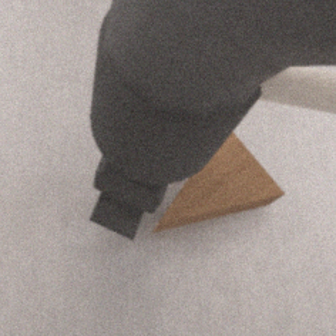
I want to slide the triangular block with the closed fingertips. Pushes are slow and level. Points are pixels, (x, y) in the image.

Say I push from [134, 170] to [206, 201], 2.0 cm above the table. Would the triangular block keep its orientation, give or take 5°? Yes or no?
No
